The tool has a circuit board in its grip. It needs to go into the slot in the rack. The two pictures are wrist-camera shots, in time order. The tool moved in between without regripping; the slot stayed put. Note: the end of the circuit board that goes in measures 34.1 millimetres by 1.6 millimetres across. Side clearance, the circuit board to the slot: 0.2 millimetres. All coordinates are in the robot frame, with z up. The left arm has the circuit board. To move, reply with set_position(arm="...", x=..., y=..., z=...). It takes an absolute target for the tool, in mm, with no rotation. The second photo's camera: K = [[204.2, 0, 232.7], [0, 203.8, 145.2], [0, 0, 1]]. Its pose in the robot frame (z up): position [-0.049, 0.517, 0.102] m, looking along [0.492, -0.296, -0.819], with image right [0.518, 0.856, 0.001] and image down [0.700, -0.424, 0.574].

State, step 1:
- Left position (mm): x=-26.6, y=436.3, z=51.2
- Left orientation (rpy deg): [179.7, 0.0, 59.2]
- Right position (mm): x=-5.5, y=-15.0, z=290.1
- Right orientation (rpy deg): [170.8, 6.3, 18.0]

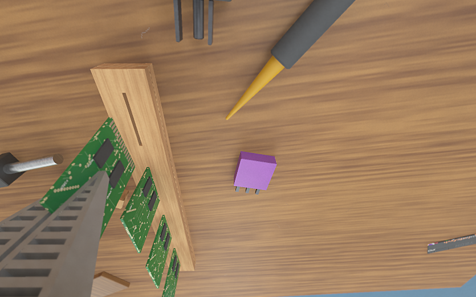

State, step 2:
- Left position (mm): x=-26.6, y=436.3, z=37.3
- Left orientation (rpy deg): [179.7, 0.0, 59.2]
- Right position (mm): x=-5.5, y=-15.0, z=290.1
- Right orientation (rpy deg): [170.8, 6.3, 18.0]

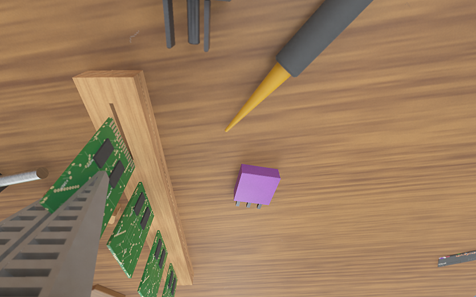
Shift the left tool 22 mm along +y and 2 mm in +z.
set_position(arm="left", x=-26.6, y=458.3, z=39.3)
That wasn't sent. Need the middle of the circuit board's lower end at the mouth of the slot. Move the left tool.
set_position(arm="left", x=-30.7, y=438.7, z=35.2)
